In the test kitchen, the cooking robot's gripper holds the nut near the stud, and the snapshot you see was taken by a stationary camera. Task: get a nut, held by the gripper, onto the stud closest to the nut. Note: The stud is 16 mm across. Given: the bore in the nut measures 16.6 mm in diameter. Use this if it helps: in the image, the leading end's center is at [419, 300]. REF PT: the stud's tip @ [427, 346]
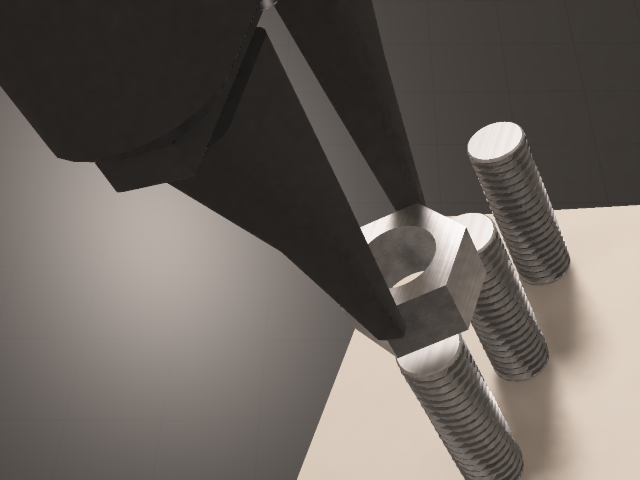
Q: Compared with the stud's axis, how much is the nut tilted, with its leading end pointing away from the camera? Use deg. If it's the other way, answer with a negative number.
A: 0
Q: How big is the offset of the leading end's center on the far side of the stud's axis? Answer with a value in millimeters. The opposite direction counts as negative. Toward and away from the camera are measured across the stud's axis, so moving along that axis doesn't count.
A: -3.8
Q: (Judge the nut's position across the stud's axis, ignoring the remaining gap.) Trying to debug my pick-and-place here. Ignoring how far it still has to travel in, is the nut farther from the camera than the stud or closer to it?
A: Closer
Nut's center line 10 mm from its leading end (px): [402, 268]
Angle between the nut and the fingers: 0 degrees
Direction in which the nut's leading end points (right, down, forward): [0.41, 0.68, 0.61]
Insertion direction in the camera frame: [0.41, 0.68, 0.61]
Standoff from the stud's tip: 17.1 mm
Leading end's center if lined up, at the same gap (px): [399, 296]
